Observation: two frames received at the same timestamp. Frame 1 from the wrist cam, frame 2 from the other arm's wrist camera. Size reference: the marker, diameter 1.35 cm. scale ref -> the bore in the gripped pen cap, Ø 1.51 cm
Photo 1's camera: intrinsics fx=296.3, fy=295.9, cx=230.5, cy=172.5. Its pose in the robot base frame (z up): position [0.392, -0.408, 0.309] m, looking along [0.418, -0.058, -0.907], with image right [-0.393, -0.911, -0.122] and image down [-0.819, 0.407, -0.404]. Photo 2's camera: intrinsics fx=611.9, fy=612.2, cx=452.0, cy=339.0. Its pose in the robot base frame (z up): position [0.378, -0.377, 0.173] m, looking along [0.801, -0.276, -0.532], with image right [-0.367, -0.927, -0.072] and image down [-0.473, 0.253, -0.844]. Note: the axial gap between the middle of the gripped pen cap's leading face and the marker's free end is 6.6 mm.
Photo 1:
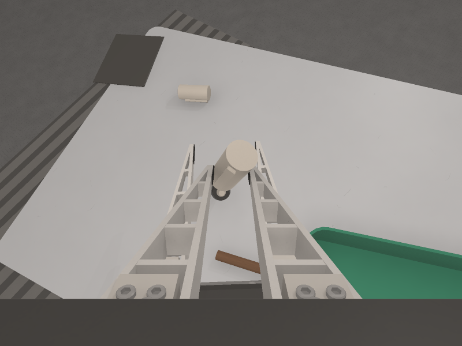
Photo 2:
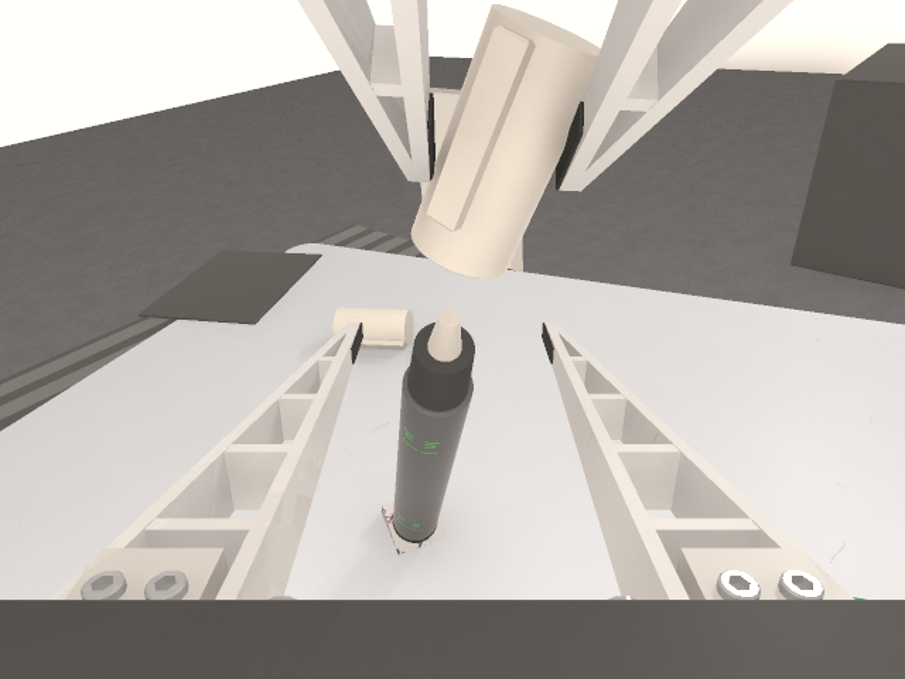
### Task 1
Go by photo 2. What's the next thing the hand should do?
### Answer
Swing the gripped pen cap's tail end 11.8° left and 21.9° closer to the camera, pivoting on its leading end. Shift the gripped pen cap 10.9 mm closer to the camera. Then guide it straight on.
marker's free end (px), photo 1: (221, 193)
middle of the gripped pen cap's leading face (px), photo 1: (223, 177)
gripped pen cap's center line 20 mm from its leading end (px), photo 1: (231, 167)
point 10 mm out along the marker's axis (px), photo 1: (222, 194)
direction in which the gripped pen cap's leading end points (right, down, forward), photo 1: [-0.30, 0.34, 0.89]
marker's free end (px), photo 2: (449, 318)
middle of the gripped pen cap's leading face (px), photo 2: (459, 249)
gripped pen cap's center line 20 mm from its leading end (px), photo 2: (501, 148)
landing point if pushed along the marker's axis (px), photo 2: (455, 272)
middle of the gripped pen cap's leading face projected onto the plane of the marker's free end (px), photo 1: (222, 177)

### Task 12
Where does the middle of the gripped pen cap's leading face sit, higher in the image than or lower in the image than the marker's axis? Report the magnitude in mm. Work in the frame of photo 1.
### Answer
10.9 mm higher
